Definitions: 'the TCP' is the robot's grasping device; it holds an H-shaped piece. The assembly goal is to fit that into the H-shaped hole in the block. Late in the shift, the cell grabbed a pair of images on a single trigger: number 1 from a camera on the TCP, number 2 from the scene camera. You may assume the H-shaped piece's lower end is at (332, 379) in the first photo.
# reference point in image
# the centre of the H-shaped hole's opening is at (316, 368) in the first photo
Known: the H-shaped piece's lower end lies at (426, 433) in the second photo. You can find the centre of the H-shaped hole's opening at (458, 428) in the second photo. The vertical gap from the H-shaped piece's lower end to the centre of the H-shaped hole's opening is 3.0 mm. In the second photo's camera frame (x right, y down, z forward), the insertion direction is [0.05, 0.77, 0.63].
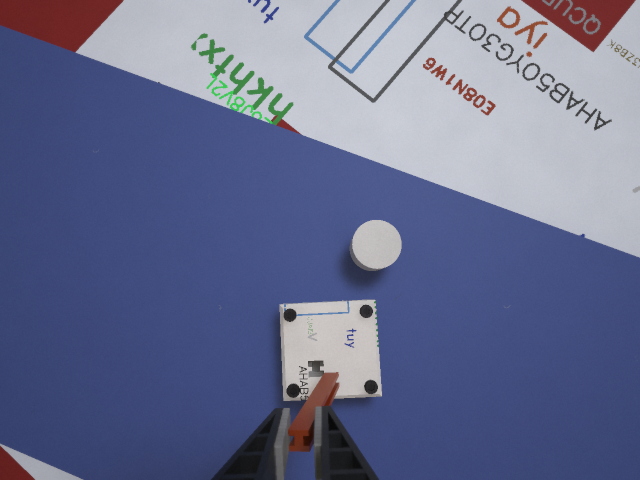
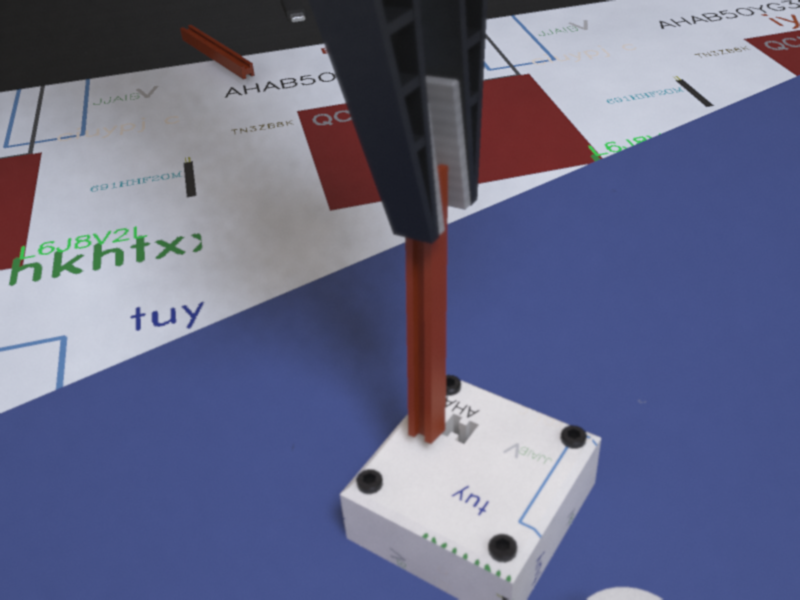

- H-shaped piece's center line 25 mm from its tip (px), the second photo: (426, 351)
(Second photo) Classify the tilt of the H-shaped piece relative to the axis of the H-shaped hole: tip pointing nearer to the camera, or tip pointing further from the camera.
nearer
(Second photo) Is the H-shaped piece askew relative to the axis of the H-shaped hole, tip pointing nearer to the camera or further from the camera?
nearer
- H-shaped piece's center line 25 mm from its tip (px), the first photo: (323, 395)
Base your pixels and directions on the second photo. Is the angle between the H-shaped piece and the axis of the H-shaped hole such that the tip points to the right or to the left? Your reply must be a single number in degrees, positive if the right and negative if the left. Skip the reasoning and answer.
-2.0
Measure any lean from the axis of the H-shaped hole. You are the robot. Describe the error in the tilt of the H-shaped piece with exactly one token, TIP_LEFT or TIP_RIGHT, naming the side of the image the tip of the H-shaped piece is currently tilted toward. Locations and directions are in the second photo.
TIP_LEFT
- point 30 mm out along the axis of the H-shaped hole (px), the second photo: (457, 345)
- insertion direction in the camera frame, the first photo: [0.02, 0.11, 0.99]
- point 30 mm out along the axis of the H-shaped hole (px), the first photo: (314, 381)
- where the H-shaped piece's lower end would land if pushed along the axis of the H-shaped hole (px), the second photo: (427, 440)
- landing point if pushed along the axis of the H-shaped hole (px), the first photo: (331, 378)
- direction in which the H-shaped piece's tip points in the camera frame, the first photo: [0.19, 0.03, 0.98]
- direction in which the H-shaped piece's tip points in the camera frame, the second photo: [0.02, 0.88, 0.48]
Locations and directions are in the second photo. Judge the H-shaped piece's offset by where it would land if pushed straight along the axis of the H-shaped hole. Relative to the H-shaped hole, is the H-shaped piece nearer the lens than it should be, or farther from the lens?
Nearer
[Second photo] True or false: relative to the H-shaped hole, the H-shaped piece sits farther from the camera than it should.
False
